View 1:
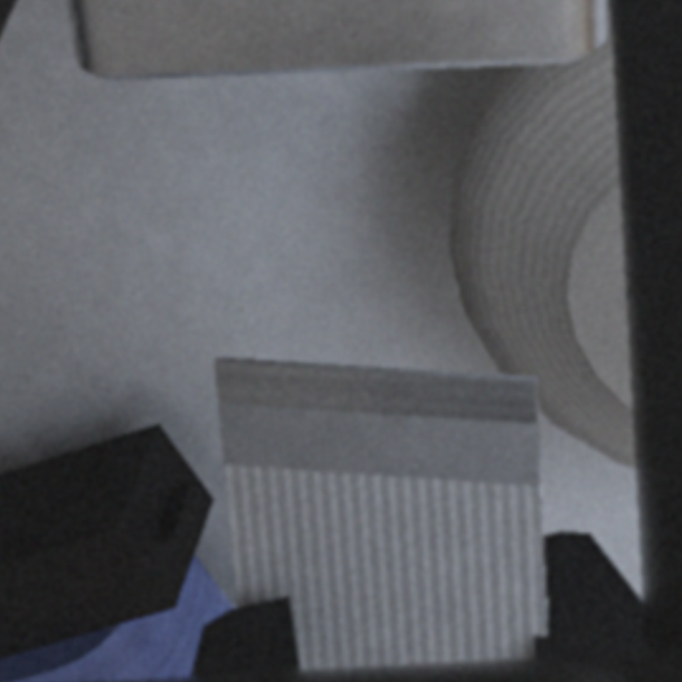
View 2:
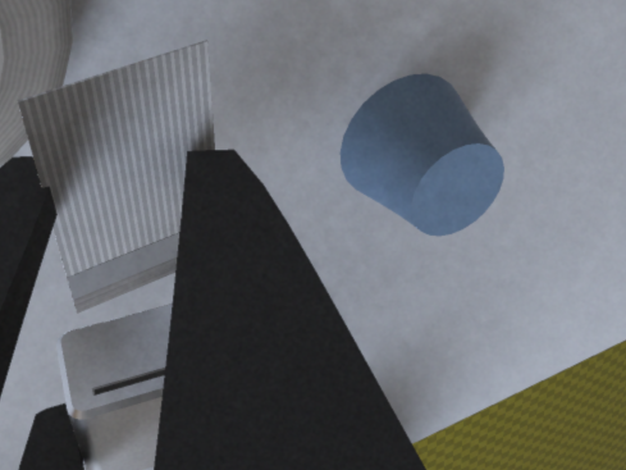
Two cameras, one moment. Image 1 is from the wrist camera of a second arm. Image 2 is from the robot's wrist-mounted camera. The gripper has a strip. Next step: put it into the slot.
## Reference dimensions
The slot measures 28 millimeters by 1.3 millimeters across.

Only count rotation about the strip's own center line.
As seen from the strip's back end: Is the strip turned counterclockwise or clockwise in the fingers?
Counterclockwise

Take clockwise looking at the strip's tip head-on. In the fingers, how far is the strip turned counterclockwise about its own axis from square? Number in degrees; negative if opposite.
-25.6
